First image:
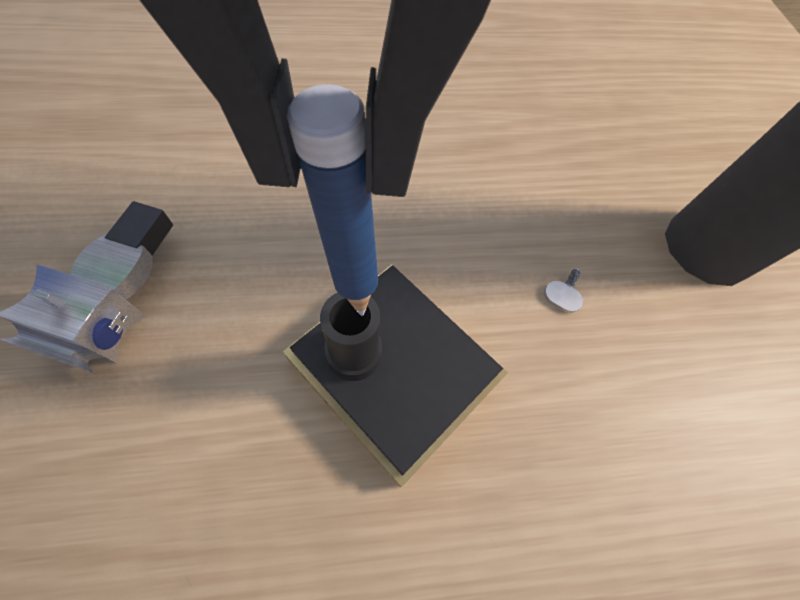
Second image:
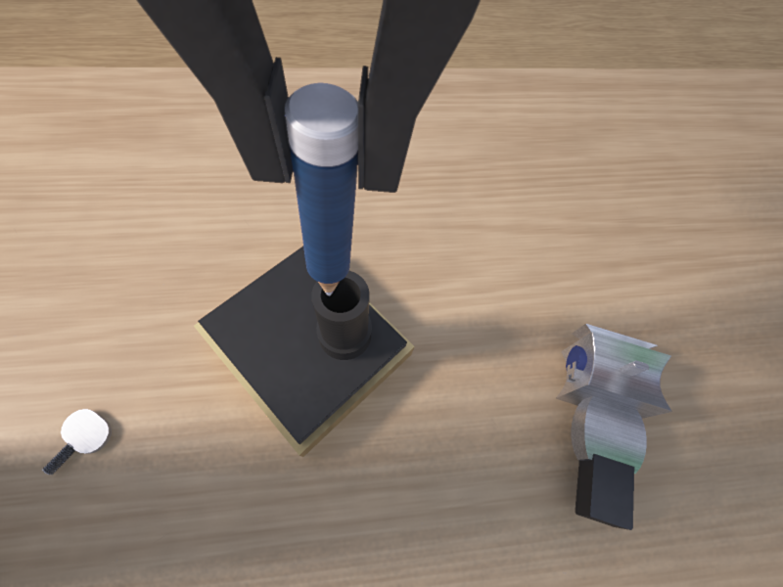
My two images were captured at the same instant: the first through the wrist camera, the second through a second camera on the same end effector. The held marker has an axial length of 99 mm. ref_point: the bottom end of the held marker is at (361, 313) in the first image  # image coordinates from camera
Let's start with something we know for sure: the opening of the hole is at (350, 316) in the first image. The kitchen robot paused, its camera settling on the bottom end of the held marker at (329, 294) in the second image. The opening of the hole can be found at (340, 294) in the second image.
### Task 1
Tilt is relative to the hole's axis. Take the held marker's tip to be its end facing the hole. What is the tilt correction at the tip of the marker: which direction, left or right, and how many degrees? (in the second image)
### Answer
Right, 3.2°

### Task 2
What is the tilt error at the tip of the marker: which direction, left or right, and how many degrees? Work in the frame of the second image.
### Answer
Left, 3.2°

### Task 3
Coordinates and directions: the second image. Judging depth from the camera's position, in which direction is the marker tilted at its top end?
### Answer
Toward the camera's position

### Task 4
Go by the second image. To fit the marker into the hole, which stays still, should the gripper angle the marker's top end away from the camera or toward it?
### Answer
Angle the top end 2.5 degrees away from the camera.

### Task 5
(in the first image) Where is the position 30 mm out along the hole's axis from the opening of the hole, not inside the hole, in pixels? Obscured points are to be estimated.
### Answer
(346, 283)

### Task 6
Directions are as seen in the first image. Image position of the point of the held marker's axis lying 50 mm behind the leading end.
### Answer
(349, 245)

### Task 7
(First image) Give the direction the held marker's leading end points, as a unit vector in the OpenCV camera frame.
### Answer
[-0.01, 0.46, 0.89]

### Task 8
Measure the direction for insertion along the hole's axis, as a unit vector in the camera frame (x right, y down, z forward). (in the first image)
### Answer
[-0.07, 0.43, 0.90]

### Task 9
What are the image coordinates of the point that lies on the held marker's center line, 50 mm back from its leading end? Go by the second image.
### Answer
(327, 232)

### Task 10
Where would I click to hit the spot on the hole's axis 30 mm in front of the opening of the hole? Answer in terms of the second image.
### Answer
(337, 260)

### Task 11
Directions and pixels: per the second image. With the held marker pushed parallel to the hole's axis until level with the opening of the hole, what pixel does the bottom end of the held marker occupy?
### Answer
(329, 295)

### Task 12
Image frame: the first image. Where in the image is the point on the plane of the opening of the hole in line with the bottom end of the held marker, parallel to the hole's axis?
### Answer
(362, 315)
